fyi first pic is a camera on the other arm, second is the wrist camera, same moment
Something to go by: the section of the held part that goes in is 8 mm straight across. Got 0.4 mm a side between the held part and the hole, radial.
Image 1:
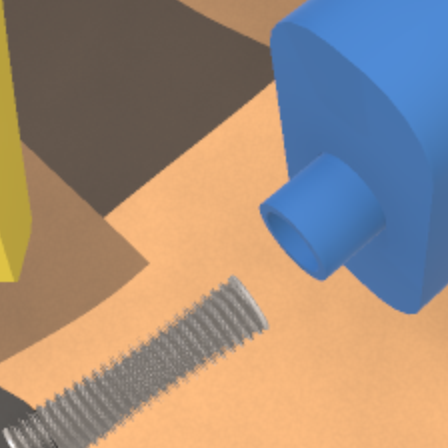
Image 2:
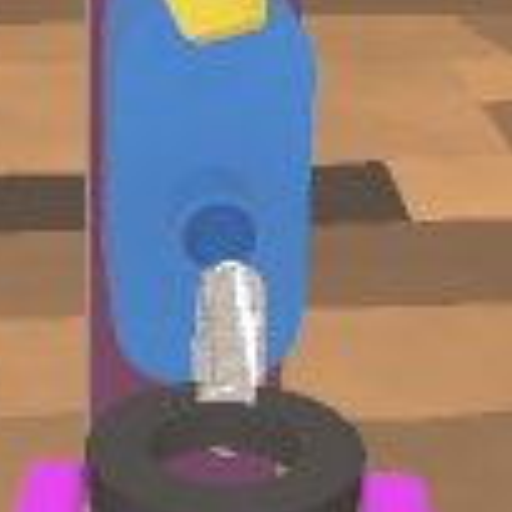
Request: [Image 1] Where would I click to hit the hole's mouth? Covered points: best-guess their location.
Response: (292,242)
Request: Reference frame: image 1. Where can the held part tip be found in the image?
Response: (251,301)
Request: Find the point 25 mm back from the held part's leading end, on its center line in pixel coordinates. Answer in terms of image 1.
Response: (73,421)
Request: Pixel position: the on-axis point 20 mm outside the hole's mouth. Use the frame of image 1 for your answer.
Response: (159,354)
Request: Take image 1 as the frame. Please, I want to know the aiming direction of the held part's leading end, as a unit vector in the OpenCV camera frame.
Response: [0.82, -0.54, 0.20]
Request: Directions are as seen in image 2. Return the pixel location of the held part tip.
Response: (231,291)
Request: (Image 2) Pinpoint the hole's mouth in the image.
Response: (219,237)
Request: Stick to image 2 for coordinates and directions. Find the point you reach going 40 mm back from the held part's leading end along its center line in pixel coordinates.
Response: (224,459)
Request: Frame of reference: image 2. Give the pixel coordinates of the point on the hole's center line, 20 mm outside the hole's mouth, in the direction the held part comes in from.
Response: (238,302)
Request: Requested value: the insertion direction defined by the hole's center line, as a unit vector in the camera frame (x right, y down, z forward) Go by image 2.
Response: [-0.06, -0.45, 0.89]
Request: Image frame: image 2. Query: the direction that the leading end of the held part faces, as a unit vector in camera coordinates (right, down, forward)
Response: [0.07, -0.49, 0.87]
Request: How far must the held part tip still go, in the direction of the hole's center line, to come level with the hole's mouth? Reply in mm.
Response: 7.5 mm
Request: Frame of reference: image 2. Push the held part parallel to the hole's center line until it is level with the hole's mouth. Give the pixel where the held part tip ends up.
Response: (224,267)
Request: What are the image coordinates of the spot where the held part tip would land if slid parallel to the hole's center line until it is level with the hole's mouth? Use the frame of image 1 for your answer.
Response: (298,261)
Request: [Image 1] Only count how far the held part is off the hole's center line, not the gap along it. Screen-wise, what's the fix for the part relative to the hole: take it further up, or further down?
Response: Take it further up on the screen.
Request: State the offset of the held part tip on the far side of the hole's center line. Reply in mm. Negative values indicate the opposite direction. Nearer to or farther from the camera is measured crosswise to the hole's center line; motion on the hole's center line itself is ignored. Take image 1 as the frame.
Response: 3.4
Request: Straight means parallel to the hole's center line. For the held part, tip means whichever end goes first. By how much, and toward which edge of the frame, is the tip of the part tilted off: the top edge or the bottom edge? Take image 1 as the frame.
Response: 6° toward the bottom edge
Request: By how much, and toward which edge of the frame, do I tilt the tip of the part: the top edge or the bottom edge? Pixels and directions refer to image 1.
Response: 6° toward the top edge
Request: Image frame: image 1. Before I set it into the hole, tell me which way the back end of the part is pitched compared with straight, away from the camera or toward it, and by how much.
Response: Away from the camera by 5°
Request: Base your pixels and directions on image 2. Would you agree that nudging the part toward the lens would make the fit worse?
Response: No
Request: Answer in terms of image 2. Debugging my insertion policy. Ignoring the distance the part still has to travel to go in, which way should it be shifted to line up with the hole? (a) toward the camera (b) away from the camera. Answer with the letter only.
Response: a
